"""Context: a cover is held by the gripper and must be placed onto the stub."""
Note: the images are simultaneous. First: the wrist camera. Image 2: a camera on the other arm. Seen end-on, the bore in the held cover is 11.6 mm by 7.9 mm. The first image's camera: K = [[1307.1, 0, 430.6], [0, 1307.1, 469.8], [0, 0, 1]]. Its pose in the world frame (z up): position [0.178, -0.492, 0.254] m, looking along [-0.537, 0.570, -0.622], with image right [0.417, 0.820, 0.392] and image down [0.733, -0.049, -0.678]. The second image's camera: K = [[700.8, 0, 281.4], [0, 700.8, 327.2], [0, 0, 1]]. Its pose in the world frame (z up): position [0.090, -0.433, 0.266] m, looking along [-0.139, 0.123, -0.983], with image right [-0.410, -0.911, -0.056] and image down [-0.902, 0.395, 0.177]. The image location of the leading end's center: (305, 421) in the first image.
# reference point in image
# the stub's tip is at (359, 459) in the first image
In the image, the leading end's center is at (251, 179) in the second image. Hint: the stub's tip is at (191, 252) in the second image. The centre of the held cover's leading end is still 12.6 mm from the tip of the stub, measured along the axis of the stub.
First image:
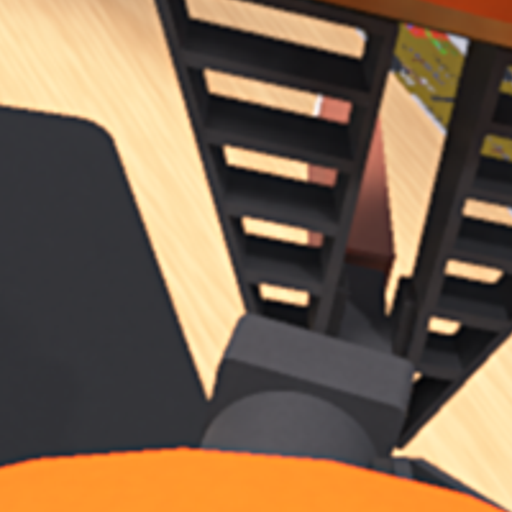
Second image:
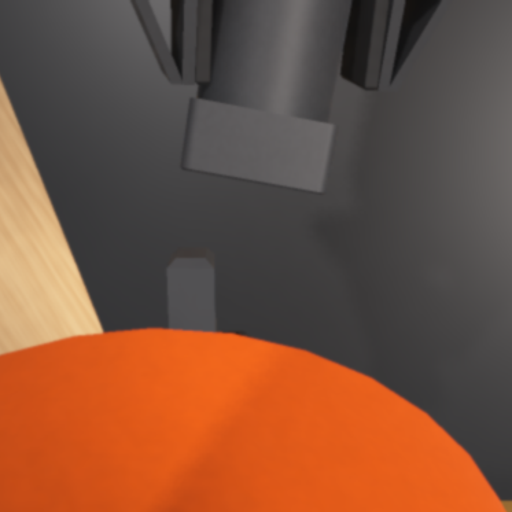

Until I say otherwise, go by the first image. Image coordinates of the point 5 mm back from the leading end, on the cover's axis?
(296, 450)
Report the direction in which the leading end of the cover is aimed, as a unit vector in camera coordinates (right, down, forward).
[0.10, -0.60, 0.79]
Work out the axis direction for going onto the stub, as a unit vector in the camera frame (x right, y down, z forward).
[-0.07, -0.59, 0.80]
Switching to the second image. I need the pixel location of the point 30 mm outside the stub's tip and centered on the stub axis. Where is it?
(186, 47)
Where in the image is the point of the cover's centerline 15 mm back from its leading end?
(270, 64)
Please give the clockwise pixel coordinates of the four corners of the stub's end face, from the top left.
(179, 247), (206, 247), (205, 258), (175, 258)
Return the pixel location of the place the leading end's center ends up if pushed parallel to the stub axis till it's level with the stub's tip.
(251, 270)
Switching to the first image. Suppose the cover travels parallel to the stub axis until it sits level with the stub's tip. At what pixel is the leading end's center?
(306, 357)
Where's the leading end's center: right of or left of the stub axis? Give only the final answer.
left
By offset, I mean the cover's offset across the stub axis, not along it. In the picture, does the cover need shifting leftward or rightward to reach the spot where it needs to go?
It needs shifting rightward.
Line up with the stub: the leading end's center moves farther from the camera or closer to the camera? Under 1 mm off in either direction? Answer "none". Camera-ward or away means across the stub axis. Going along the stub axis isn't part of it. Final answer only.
farther
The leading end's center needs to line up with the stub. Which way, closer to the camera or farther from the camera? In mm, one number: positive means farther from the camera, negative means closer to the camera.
14.1
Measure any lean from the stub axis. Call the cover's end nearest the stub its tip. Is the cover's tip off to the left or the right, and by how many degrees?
The right, 10°
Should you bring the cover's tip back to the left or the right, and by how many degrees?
The left, 10°
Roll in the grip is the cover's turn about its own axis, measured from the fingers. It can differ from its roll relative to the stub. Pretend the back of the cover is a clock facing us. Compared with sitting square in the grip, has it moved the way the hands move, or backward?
It has moved the way the hands move, 13°.
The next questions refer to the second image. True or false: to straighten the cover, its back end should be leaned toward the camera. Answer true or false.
true
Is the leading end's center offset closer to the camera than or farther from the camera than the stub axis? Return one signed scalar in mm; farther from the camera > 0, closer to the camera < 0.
-12.4
